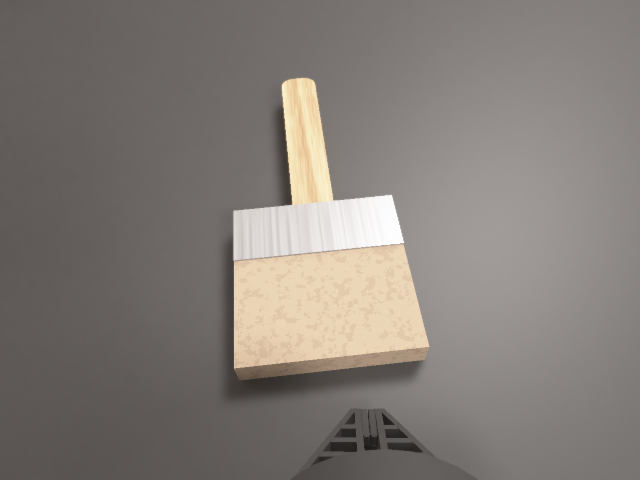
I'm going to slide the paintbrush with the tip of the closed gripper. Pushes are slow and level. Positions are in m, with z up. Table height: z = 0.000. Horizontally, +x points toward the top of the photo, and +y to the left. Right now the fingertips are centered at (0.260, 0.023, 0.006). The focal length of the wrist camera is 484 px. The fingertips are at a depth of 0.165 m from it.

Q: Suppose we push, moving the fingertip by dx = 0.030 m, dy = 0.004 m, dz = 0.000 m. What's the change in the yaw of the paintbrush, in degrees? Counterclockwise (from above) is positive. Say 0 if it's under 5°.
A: 0

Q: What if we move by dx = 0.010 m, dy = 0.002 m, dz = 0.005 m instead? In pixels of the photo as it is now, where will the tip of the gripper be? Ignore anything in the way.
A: (359, 378)
